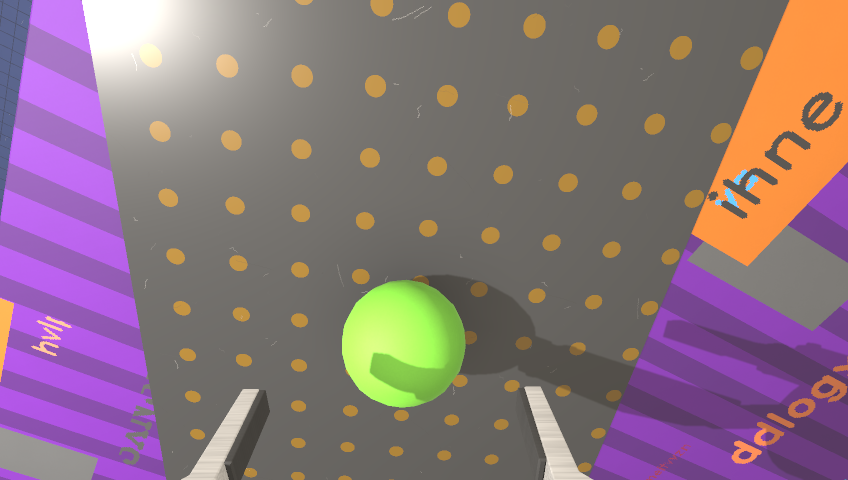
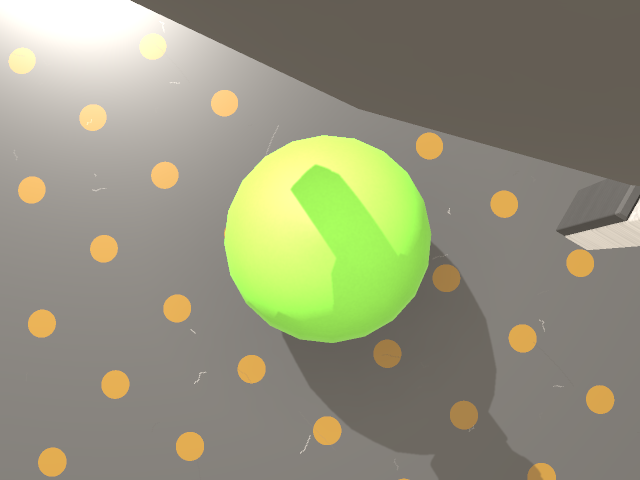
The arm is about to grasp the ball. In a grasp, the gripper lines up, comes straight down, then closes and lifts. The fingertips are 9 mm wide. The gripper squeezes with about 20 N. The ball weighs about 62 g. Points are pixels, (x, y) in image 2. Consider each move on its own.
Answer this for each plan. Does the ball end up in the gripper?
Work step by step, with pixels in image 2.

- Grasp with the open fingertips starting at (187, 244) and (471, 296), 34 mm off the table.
Way in: clear.
The fingers overlap it by 24 mm from their tips.
Width at the pads: 55 mm
Once gripped, the pads press on it about 15° from head-on.
Weight: about 62 g
Center of mass: (327, 239), 9 mm horizontally from the middle of where it's gripped
The pads can hold that.
Answer: Yes.

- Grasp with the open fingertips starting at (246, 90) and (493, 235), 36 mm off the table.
Way in: clear.
The fingers overlap it by 15 mm from their tips.
They meet a corner or a slope.
That's too steep for friction to hold.
Answer: No.

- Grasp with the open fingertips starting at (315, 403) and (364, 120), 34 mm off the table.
Way in: clear.
The fingers overlap it by 25 mm from their tips.
Width at the pads: 56 mm
Once gripped, the pads press on it about 10° from head-on.
Weight: about 62 g
Center of mass: (327, 239), 5 mm horizontally from the middle of where it's gripped
The pads can hold that.
Answer: Yes.

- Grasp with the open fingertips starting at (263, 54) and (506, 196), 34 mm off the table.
Way in: clear.
Between the pads: nothing. They close 2 mm to the side of it.
Answer: No.

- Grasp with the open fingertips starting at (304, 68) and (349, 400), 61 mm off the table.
Way in: clear.
Between the pads: nothing. They close 3 mm short of it.
Answer: No.

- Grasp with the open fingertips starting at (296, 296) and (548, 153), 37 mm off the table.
Way in: a finger hits the ball at (284, 283).
Answer: No.
